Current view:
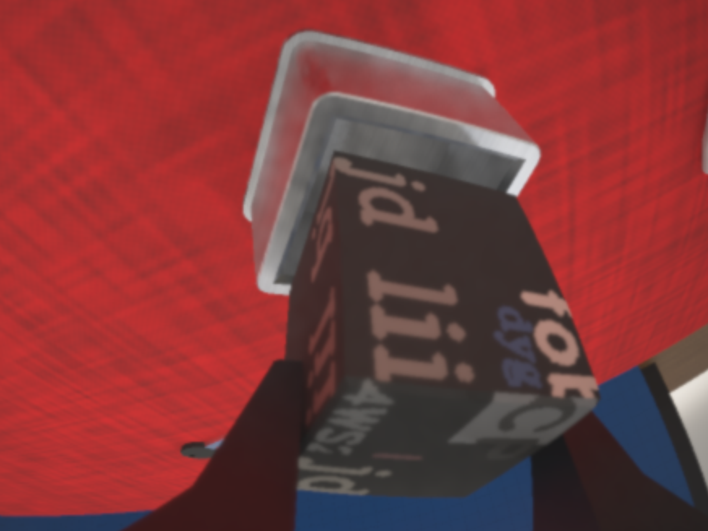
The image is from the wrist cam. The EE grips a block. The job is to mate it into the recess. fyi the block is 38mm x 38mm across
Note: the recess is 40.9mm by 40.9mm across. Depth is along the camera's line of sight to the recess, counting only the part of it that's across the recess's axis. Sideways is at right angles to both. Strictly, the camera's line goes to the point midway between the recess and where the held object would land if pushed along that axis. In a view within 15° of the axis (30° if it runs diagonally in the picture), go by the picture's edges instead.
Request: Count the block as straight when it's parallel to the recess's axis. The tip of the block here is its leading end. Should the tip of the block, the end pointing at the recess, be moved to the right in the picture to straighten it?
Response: No
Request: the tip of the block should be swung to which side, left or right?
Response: left
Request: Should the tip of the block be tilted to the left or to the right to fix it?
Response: The tip should be tilted to the left.
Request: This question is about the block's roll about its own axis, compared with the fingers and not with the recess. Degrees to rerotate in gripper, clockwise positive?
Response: -9°
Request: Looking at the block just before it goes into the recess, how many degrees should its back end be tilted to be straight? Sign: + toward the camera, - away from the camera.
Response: -6°
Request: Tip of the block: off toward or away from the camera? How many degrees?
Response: Away, 6°
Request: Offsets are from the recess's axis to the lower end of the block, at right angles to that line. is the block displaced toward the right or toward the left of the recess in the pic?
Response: toward the left
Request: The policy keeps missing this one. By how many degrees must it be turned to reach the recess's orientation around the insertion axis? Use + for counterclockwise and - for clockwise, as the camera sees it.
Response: -3°
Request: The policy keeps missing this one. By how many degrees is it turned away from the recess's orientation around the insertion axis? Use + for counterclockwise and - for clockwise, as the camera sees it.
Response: 3°
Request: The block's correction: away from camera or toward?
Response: Toward the camera.
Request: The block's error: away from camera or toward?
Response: Away from the camera.
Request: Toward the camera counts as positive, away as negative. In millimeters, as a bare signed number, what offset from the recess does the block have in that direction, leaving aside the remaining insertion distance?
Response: -2
